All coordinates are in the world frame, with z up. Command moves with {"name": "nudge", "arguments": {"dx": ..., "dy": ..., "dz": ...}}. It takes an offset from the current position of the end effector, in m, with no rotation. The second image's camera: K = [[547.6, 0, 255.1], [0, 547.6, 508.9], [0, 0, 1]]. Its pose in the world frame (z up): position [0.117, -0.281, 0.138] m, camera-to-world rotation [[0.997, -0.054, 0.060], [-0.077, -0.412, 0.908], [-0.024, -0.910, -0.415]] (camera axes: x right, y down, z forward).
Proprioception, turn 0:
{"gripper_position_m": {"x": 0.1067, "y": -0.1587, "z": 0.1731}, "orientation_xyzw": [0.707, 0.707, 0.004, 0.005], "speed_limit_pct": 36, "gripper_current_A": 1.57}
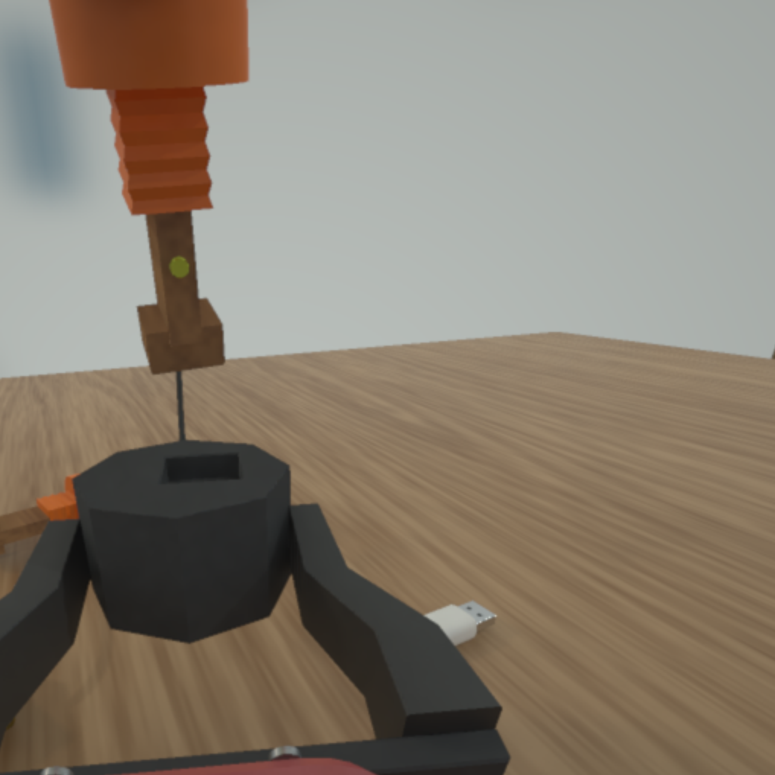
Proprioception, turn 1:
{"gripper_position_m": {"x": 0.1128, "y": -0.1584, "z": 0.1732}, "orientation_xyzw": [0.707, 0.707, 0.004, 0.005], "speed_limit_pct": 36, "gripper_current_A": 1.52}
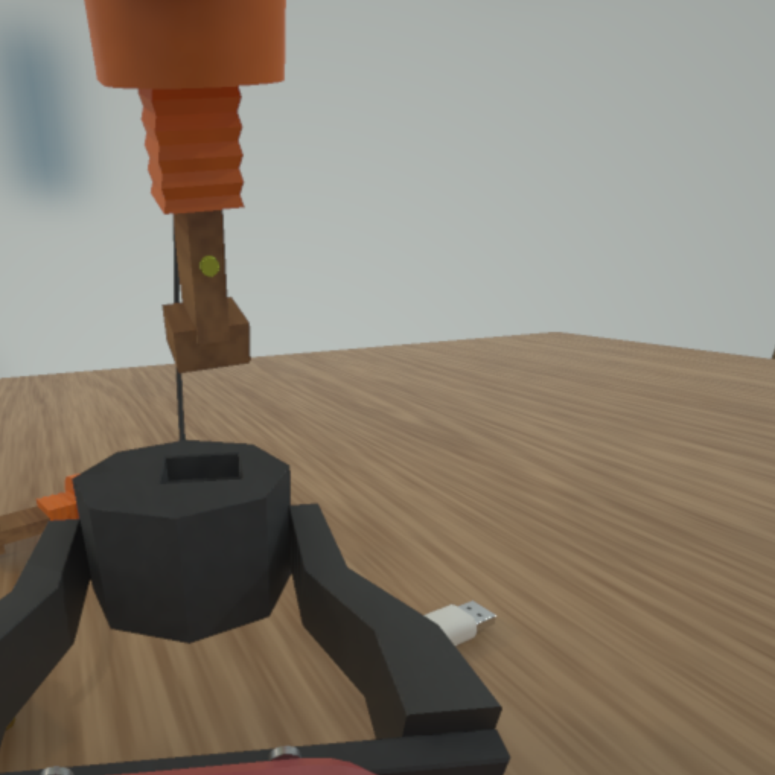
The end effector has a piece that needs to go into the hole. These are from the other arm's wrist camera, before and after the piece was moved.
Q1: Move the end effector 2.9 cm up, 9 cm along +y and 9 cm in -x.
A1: {"name": "nudge", "arguments": {"dx": -0.0900, "dy": 0.0900, "dz": 0.0290}}
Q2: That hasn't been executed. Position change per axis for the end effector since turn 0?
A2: {"x": 0.0061, "y": 0.0003, "z": 0.0001}
